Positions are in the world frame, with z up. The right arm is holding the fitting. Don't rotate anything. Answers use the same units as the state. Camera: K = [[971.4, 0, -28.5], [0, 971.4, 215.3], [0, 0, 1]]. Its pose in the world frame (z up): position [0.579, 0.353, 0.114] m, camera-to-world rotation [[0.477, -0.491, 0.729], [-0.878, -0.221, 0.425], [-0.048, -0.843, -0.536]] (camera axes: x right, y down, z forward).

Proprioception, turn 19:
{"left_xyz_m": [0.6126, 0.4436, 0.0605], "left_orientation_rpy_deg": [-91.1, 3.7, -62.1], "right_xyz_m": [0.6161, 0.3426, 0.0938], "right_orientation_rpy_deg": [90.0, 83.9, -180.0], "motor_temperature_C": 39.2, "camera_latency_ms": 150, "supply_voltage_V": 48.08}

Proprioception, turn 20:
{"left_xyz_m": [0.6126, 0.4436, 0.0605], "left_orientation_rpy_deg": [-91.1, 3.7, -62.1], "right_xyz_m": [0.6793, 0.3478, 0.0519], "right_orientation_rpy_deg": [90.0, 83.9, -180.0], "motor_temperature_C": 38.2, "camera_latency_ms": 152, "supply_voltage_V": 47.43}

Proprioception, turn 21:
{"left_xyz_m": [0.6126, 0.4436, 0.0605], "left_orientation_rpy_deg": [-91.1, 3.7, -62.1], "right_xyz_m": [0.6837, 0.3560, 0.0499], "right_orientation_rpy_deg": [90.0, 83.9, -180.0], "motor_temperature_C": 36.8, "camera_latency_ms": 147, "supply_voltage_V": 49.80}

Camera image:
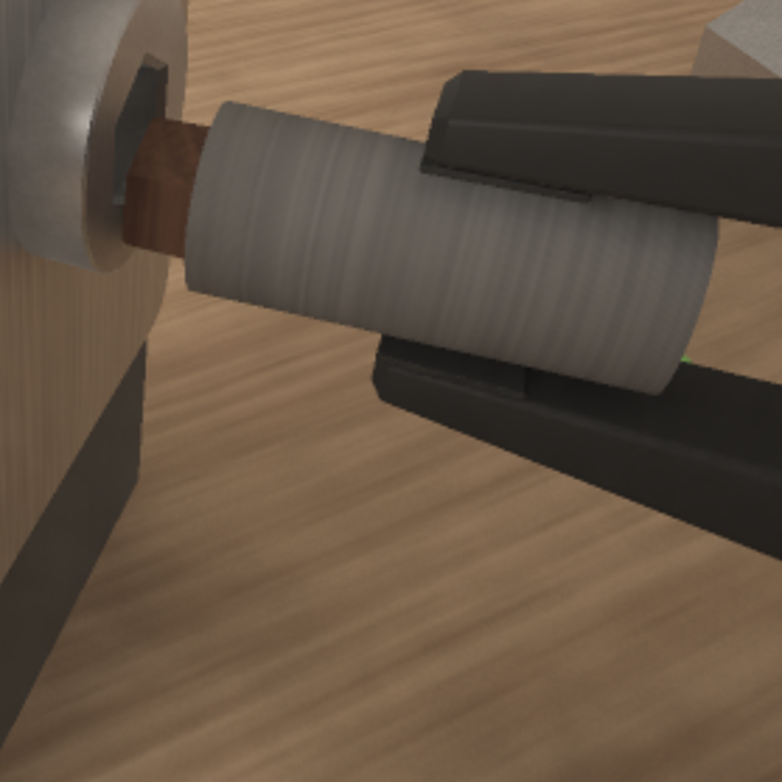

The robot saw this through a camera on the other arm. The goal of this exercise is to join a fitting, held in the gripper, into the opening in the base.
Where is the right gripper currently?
[0.6837, 0.3560, 0.0499]
